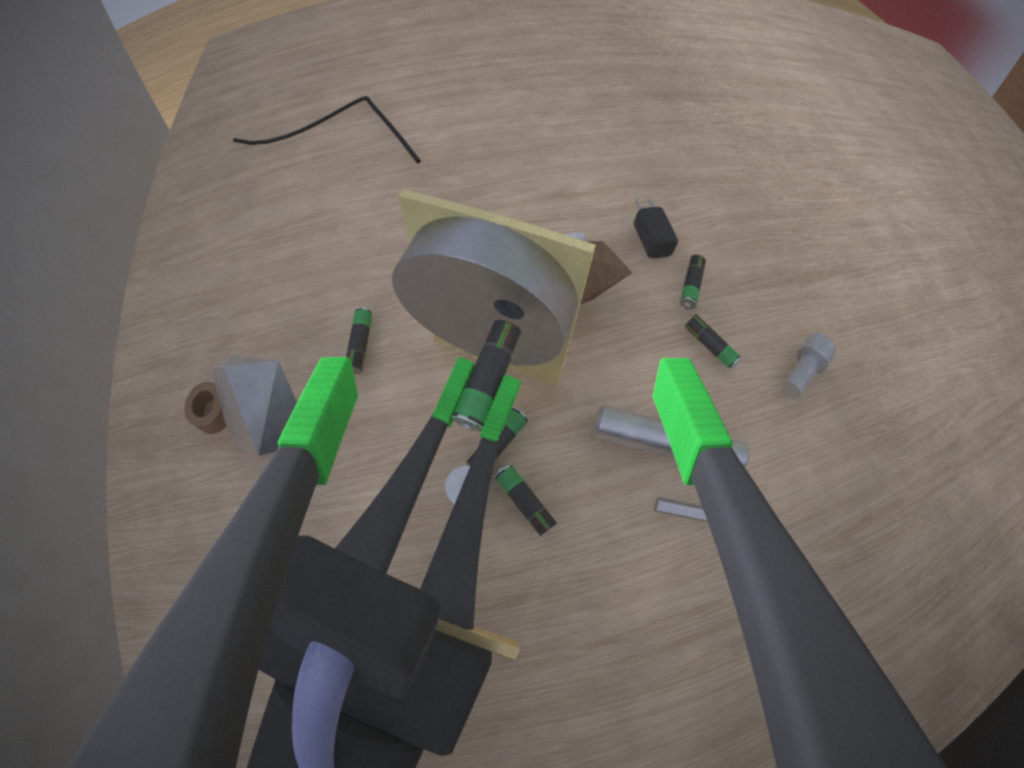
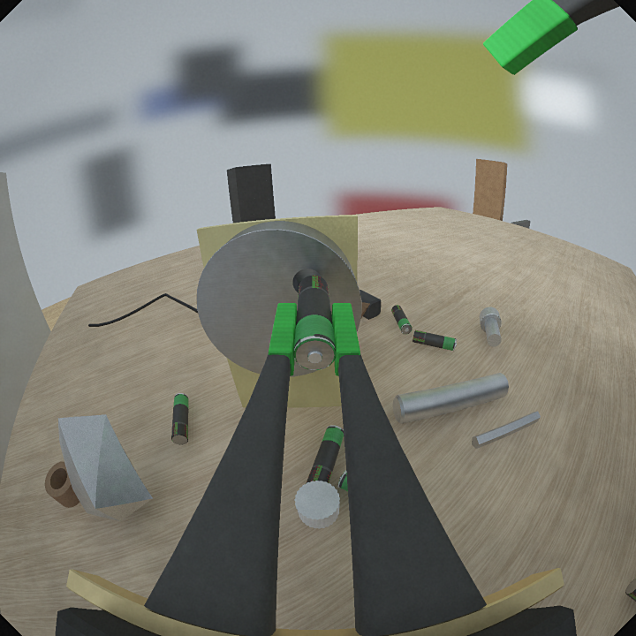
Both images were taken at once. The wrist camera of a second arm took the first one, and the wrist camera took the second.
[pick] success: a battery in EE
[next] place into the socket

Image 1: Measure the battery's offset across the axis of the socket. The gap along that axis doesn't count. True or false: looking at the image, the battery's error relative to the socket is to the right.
True

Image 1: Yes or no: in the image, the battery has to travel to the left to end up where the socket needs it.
Yes

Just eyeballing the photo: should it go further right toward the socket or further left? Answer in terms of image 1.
It should go further left.

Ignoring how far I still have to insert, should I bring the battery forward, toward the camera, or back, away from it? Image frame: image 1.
I should bring it back.

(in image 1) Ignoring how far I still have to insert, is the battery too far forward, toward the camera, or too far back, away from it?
It's too far forward.

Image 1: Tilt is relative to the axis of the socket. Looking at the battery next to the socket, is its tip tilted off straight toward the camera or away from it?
Its tip is tilted off toward the camera.

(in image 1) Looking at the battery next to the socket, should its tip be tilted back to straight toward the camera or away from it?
Its tip should be tilted back away from the camera.

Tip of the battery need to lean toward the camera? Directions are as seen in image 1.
No
